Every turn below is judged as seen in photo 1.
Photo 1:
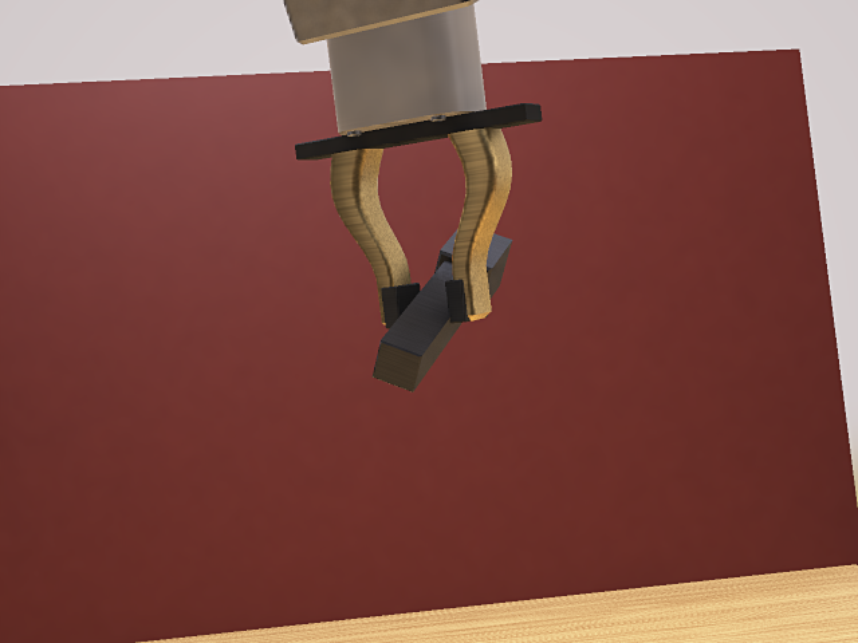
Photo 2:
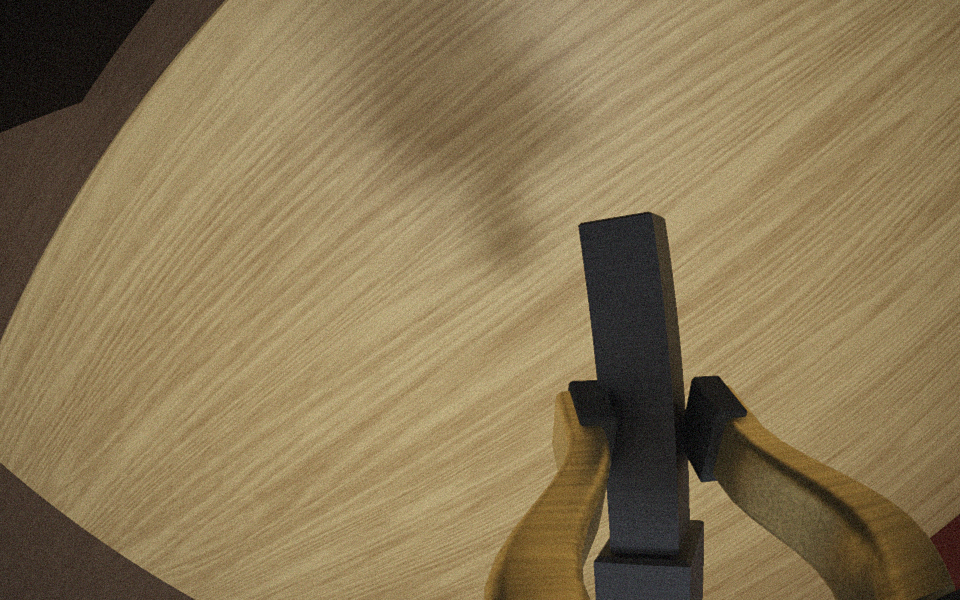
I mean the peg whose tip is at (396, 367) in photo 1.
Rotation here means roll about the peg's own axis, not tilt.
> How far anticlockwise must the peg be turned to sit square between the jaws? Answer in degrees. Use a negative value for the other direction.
+30
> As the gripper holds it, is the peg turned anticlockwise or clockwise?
clockwise
